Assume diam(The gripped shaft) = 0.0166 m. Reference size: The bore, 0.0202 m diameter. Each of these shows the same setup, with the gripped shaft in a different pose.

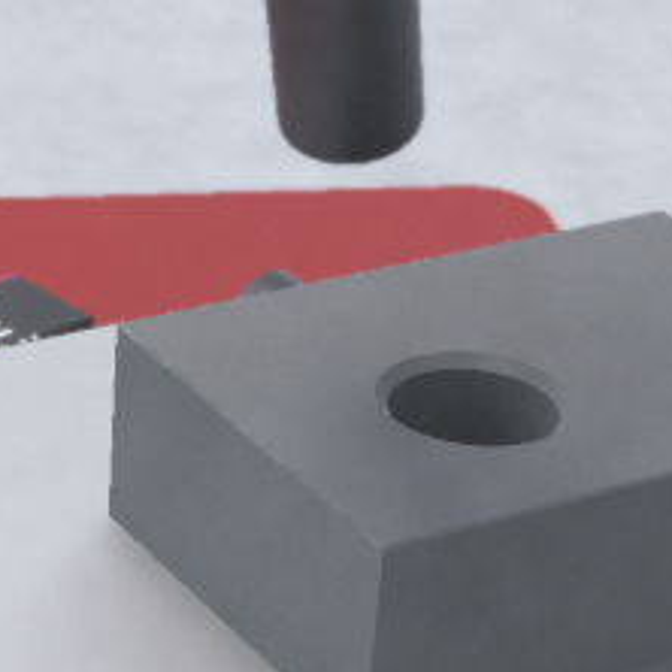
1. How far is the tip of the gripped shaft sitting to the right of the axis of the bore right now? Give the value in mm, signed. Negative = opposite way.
-17.0

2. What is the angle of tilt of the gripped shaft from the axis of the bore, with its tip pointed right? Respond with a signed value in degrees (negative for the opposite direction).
+6

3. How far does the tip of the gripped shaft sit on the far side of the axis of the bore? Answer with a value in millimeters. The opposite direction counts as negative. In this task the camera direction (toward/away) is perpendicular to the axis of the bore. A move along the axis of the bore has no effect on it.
+3.8

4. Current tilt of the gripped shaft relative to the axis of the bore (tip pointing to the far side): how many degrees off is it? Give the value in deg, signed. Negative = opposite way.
+22

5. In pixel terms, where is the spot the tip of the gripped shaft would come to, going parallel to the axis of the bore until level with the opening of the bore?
(331,368)

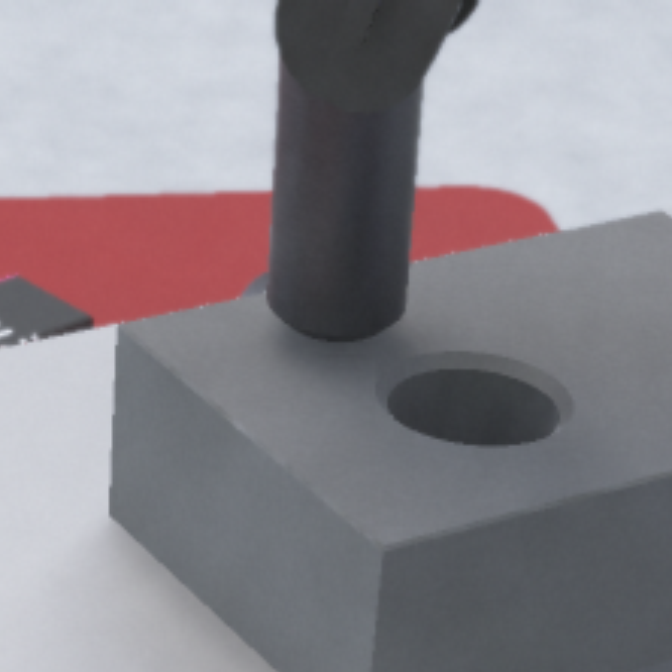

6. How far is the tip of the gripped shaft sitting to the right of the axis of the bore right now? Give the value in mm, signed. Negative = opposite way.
-17.2

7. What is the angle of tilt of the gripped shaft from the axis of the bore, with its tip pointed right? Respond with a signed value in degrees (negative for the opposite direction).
+1

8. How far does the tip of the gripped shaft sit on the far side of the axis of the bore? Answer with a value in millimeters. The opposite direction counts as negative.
+11.6

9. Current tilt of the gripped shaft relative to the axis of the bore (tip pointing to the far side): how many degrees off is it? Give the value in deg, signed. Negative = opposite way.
+3

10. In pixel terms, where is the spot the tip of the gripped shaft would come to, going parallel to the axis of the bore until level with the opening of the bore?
(333,338)

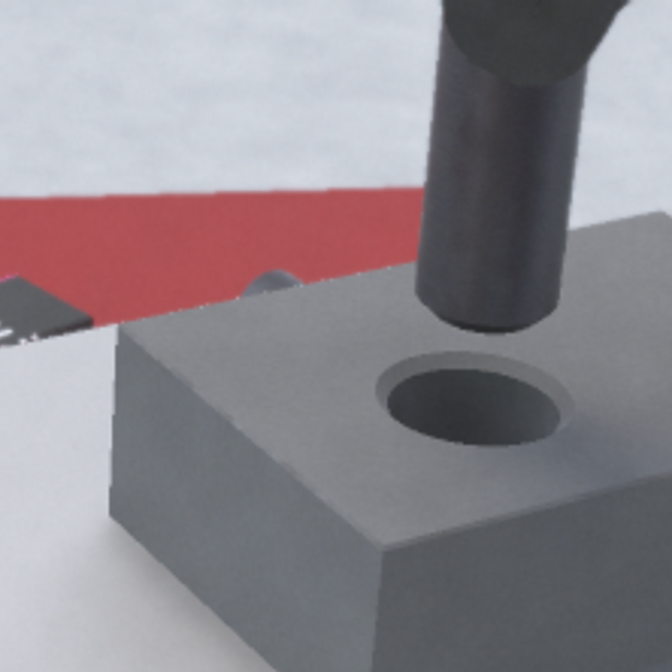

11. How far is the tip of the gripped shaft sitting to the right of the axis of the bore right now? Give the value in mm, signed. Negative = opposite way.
0.0

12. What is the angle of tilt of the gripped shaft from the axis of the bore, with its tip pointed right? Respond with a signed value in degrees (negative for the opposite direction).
0

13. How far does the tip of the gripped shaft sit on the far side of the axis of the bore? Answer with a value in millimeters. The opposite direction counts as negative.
0.0

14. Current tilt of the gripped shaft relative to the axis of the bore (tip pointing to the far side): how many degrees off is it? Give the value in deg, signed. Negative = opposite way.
0

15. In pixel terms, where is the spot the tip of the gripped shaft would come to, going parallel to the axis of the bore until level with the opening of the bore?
(474,397)

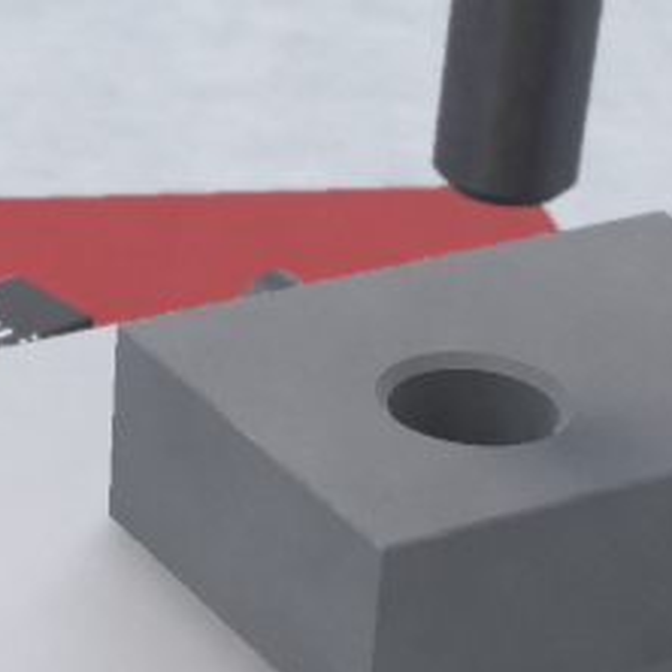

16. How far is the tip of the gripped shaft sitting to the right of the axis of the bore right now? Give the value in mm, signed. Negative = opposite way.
+0.4

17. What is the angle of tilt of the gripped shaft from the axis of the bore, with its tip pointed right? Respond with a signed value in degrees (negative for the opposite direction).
-1

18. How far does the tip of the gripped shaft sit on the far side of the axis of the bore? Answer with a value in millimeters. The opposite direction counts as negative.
+2.2

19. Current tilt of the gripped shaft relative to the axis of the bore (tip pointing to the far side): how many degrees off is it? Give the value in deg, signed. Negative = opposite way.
-3

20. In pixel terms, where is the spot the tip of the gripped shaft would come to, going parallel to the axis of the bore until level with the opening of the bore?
(479,389)

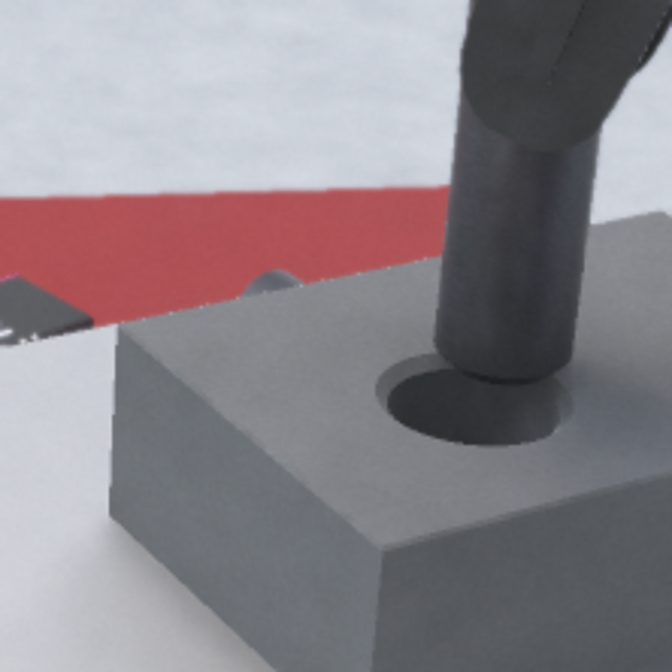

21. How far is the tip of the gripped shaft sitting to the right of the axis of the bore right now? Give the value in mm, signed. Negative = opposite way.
+2.6

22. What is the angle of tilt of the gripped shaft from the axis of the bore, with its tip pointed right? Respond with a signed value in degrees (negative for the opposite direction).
0

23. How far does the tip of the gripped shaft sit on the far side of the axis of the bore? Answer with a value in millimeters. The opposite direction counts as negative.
+9.8

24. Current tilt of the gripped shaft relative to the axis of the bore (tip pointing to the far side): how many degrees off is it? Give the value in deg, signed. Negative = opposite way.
0

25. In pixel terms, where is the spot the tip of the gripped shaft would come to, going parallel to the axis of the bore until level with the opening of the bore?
(501,361)

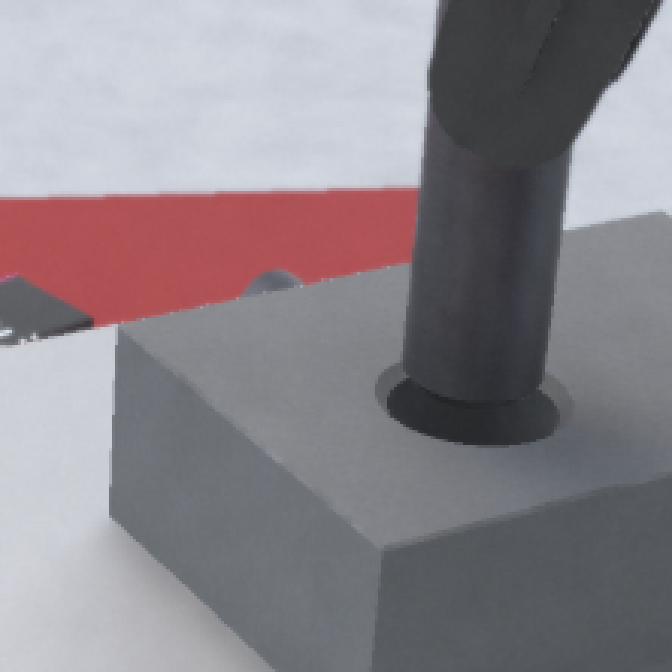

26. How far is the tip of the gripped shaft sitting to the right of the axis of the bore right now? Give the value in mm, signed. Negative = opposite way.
-0.7

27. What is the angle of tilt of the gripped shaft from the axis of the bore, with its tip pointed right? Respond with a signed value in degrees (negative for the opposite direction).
0

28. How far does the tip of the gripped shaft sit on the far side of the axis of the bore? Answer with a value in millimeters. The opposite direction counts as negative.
-1.3

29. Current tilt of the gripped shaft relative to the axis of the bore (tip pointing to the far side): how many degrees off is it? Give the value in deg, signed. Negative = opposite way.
0

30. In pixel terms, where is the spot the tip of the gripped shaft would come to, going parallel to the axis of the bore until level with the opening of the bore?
(468,402)

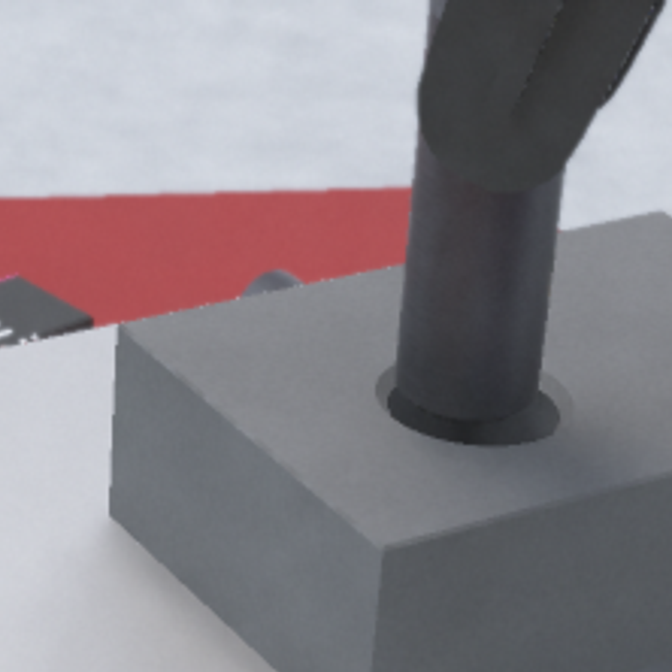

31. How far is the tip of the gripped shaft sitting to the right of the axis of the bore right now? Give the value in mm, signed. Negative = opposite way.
-1.2

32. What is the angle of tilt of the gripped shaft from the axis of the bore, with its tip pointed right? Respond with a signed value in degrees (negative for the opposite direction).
0

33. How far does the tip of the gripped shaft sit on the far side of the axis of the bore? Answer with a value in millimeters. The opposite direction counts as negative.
-4.2

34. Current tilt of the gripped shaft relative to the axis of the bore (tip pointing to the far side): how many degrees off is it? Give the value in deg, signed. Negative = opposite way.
+4

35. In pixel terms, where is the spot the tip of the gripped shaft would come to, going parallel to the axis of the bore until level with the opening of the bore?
(463,413)

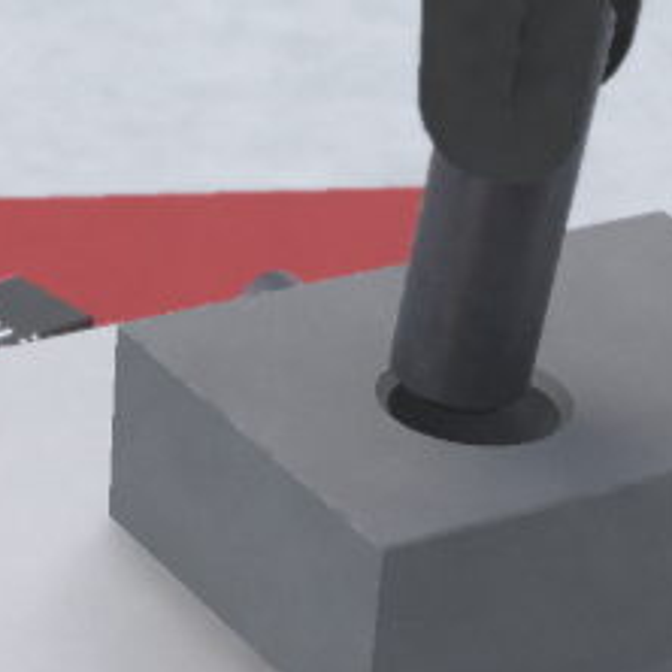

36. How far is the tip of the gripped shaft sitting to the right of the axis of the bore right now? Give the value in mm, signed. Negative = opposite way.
-2.3

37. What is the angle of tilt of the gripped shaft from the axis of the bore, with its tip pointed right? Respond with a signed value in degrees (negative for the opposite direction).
-5

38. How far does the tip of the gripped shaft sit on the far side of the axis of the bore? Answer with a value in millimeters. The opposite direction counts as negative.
+0.1

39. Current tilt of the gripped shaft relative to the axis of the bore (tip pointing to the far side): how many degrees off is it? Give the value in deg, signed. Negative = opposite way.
+2

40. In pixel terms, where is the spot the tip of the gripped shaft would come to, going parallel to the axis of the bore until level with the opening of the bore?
(454,395)
